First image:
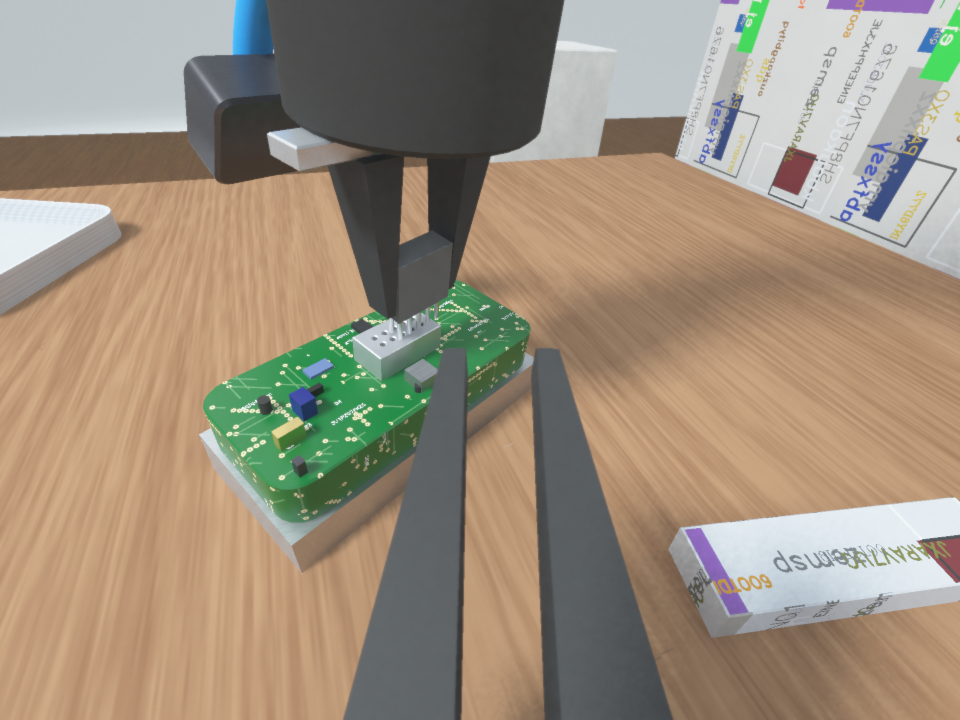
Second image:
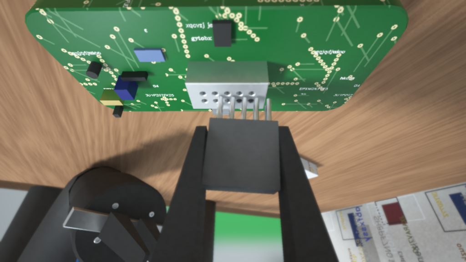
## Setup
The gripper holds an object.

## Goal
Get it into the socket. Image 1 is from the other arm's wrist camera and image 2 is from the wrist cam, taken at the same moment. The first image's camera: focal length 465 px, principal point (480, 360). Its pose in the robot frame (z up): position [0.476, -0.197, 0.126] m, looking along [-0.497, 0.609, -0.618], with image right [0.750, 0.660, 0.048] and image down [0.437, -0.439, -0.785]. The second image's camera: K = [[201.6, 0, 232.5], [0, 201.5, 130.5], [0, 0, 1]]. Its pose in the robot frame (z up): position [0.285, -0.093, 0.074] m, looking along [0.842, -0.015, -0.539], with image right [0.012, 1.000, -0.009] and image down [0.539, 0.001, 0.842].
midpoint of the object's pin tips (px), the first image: (414, 323)
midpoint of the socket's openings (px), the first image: (398, 330)
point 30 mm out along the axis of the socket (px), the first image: (397, 267)
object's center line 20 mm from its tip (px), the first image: (415, 285)
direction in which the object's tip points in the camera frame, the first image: [-0.12, 0.68, 0.72]
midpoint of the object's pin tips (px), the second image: (244, 101)
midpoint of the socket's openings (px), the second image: (227, 97)
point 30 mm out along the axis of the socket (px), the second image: (225, 165)
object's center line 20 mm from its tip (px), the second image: (242, 145)
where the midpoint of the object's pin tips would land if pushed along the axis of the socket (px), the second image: (244, 100)
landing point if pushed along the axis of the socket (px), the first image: (414, 325)

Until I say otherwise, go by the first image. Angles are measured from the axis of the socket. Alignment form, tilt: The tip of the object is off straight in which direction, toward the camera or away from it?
The tip is off straight by 5° away from the camera.

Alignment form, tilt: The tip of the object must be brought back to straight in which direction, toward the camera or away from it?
The tip must be brought back 5° toward the camera.

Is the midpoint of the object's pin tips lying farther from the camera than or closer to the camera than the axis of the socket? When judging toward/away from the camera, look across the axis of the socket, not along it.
farther

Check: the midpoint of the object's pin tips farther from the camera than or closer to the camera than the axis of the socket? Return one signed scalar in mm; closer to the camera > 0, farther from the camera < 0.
-3.5

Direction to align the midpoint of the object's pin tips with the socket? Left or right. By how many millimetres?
6.6 mm left

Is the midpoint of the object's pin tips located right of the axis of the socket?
yes

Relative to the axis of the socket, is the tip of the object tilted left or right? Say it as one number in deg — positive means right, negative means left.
0
